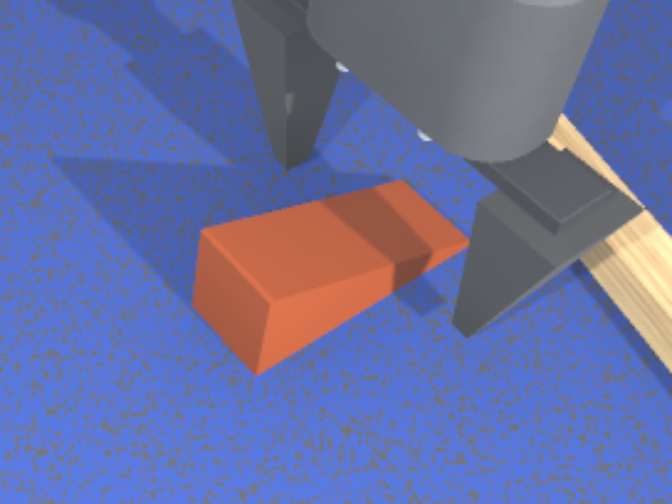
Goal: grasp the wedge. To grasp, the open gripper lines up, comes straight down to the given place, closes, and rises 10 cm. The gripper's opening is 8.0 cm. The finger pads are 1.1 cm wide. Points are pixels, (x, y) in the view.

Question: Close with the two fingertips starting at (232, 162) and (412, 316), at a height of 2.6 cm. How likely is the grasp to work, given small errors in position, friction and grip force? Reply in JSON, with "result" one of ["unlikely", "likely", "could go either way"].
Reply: {"result": "could go either way"}
